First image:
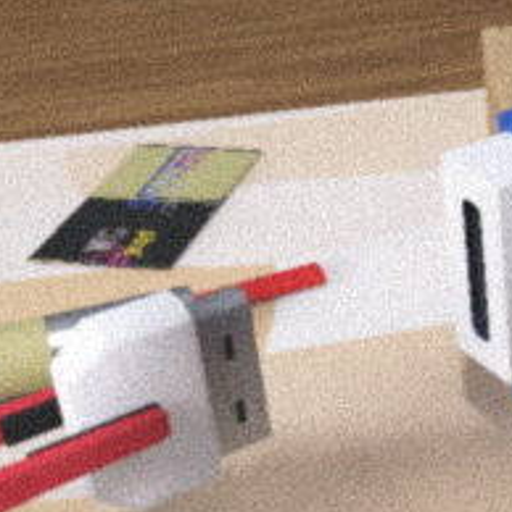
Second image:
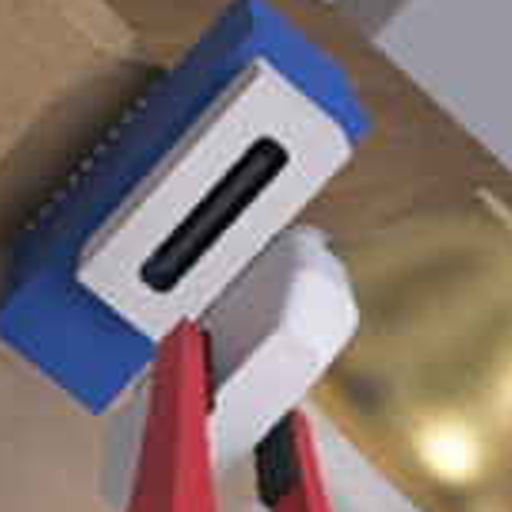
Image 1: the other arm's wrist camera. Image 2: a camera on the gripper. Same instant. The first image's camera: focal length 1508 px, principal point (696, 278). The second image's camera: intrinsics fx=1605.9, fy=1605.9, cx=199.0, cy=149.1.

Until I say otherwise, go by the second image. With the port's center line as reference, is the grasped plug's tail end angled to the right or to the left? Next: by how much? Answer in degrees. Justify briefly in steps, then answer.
Leading end at (221, 323)
20 mm back along its center line: (225, 391)
If it were straight, that would be at (225, 391)
The difference has a component of 0.1 px to the left
At about 9.65 px/mm, that's 0.1 / 9.65 = 0.0 mm
Its tail end leans asin(0.0 / 20) = 0° that way
Final answer: 0°
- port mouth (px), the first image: (476, 272)
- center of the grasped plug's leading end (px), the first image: (253, 362)
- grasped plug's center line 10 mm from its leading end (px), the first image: (194, 385)
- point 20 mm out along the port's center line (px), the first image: (377, 311)
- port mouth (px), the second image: (213, 215)
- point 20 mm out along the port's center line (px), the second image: (215, 260)
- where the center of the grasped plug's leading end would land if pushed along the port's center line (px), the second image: (214, 216)
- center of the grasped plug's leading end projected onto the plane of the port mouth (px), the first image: (477, 272)
